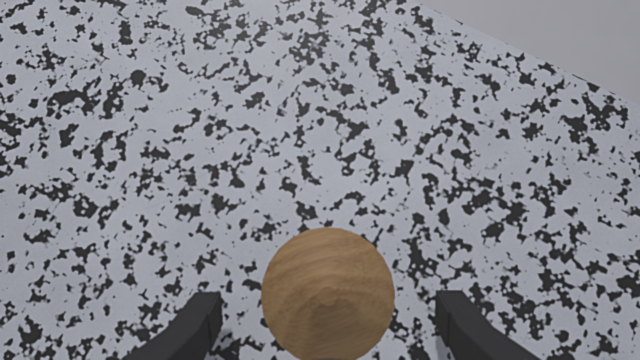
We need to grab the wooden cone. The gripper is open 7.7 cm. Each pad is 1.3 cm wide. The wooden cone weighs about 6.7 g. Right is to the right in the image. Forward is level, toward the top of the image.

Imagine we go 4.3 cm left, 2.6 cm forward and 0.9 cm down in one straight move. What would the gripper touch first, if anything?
The wooden cone
